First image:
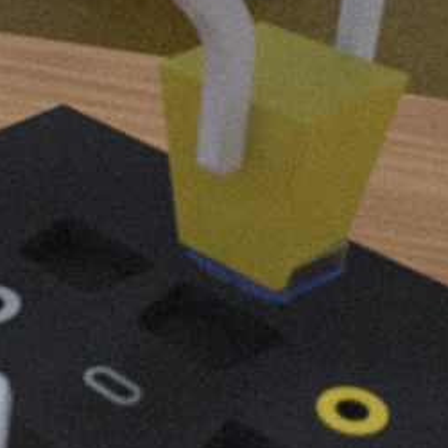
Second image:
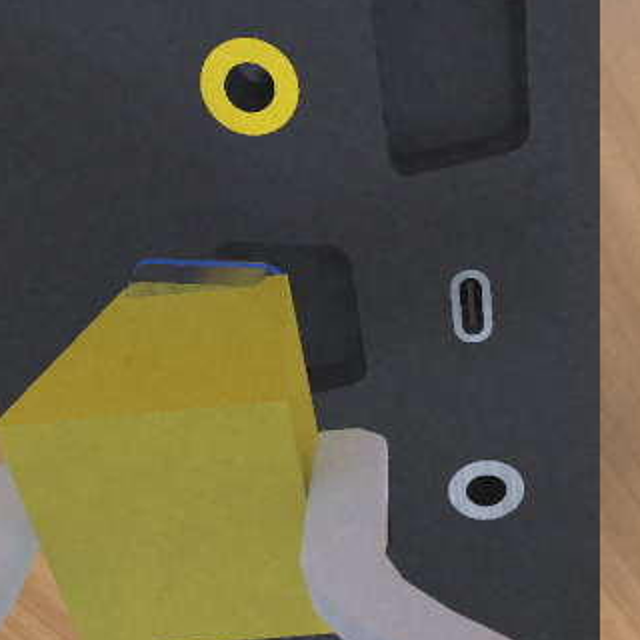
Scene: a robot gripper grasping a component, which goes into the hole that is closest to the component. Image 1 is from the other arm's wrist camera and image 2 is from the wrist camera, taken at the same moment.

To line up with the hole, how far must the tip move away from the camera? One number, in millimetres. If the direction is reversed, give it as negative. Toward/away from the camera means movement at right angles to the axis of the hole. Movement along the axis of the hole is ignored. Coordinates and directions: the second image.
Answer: 3.0

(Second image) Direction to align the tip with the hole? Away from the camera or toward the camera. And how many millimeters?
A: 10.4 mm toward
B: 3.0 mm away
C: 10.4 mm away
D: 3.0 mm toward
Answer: B

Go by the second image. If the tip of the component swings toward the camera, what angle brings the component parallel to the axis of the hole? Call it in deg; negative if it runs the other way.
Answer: 0.0

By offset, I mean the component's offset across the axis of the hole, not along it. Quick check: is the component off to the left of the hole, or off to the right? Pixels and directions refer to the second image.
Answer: It's off to the left.

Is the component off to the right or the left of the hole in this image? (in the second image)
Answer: The left
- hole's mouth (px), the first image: [205, 326]
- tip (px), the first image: [256, 280]
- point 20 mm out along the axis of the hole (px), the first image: [215, 230]
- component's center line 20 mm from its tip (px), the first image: [269, 178]
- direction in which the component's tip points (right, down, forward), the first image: [-0.04, 0.78, 0.62]
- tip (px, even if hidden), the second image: [232, 328]
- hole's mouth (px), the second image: [294, 322]
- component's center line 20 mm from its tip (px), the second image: [207, 422]
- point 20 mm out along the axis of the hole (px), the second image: [280, 407]
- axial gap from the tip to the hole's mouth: 9.8 mm
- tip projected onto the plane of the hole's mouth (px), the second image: [242, 290]
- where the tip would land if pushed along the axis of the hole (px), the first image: [250, 325]
